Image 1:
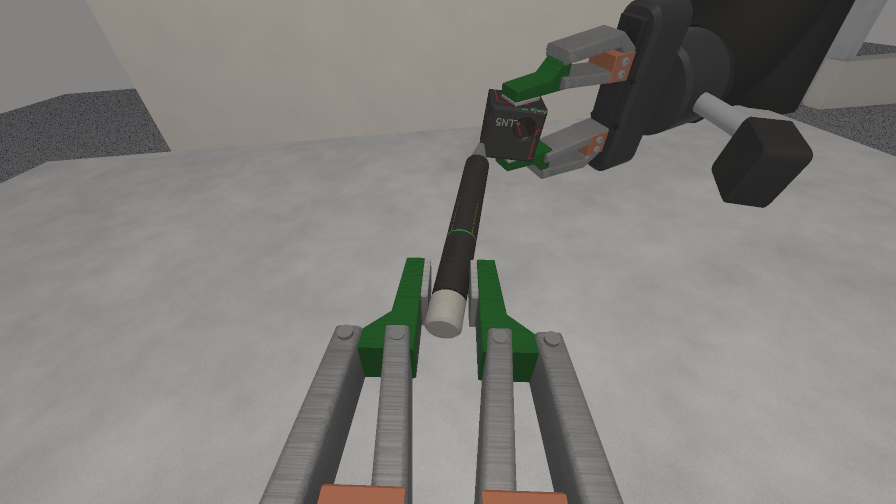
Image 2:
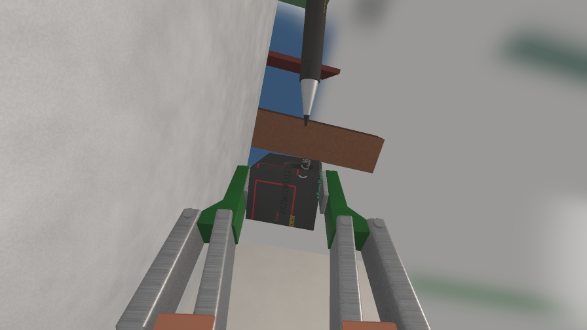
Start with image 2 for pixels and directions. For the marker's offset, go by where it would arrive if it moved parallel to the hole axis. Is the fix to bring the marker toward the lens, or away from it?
Toward the lens, 28 mm.
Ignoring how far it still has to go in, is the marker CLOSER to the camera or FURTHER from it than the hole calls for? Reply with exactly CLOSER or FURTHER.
FURTHER
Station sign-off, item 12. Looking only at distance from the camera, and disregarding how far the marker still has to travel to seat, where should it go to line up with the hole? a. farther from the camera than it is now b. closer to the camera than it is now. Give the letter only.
b
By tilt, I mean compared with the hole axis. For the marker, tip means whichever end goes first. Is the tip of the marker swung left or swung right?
It's swung right.
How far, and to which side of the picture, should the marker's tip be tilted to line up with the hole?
3° to the left
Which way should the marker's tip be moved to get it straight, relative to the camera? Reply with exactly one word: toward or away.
away
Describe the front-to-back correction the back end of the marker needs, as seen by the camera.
Leaning toward the camera
